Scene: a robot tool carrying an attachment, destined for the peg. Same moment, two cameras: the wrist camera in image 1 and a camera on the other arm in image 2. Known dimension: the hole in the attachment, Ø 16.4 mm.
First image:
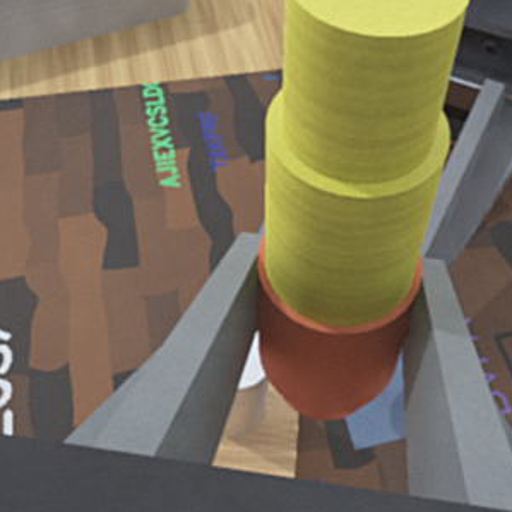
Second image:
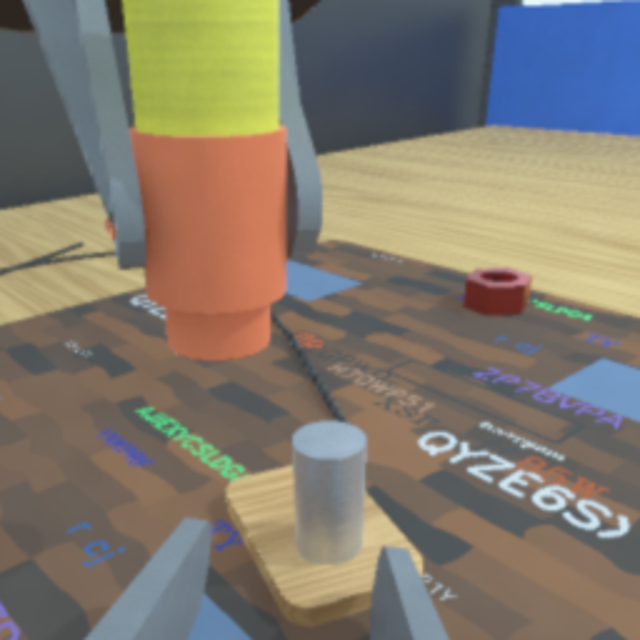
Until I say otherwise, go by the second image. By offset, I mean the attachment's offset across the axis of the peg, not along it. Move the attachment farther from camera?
No
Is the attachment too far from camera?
Yes
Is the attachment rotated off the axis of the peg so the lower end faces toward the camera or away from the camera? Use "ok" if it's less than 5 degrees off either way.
ok
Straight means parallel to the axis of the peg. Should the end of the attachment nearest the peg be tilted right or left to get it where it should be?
right
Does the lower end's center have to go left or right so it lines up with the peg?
Right
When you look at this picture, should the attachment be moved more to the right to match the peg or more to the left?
right
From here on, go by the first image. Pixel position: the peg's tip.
[237, 356]
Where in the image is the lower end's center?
[325, 371]
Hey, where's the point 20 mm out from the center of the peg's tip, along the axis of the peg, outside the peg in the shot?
[239, 311]
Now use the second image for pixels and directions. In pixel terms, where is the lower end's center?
[219, 340]
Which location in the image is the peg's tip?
[329, 439]
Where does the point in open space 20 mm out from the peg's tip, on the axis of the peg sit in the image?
[329, 353]
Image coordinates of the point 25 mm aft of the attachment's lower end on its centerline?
[212, 213]
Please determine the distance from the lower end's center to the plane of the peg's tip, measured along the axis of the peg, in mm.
21 mm
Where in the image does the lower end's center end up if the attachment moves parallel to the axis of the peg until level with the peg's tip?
[227, 431]
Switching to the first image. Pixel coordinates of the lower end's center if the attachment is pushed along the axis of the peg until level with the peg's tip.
[315, 414]
